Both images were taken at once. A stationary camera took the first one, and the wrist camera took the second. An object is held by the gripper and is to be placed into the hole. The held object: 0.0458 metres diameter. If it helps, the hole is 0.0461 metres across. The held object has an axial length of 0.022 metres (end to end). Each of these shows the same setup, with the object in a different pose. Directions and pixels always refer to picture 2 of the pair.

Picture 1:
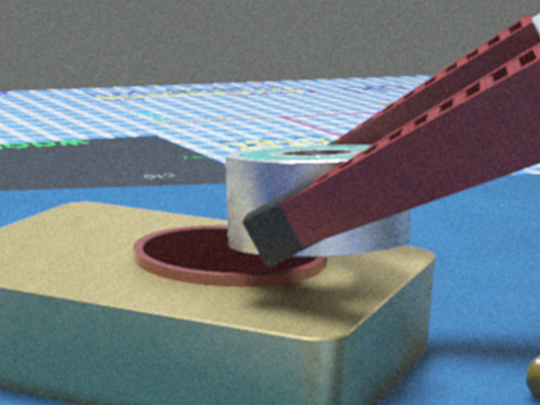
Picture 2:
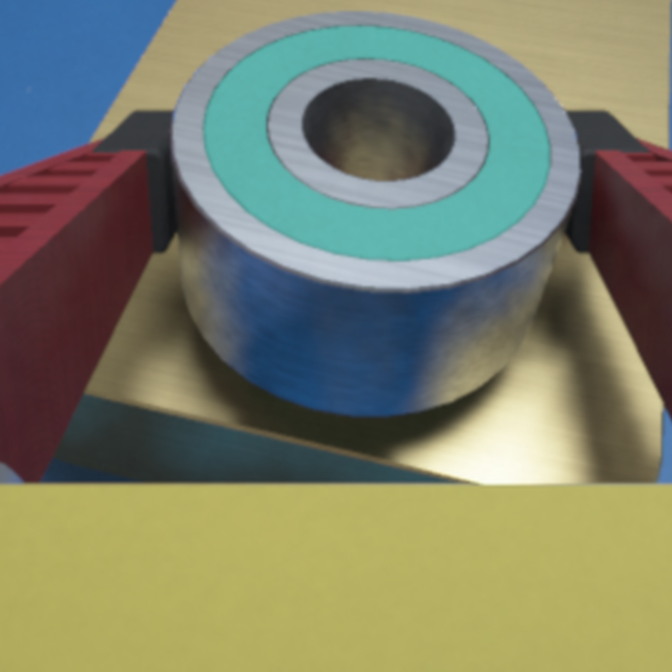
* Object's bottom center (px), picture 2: (361, 255)
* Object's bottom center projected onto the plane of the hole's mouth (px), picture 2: (362, 280)

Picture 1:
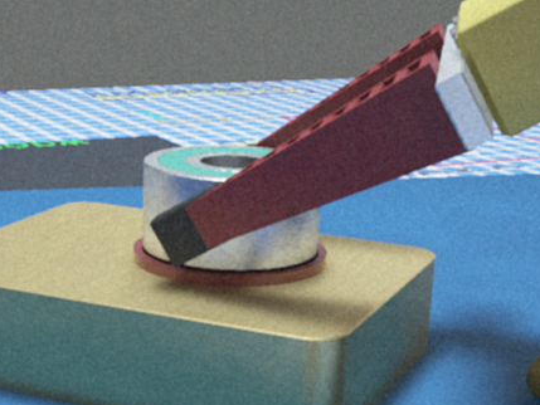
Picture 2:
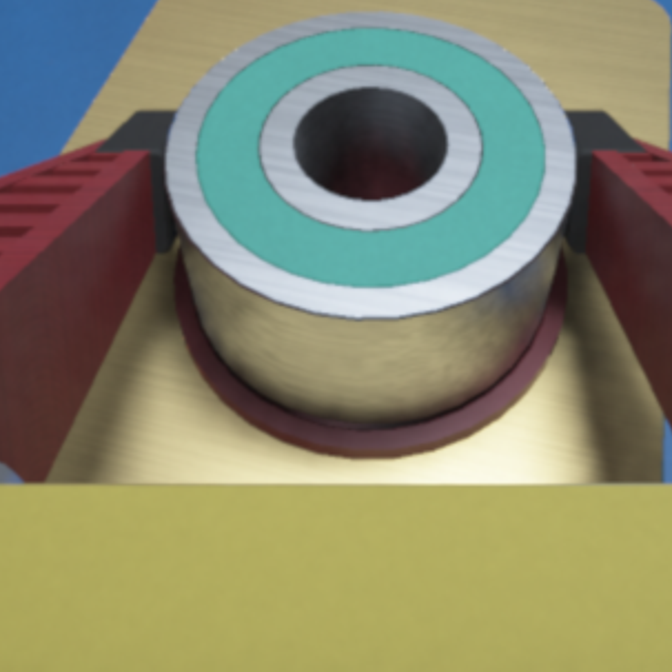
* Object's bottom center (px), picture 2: (370, 256)
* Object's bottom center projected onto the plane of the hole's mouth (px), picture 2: (370, 259)
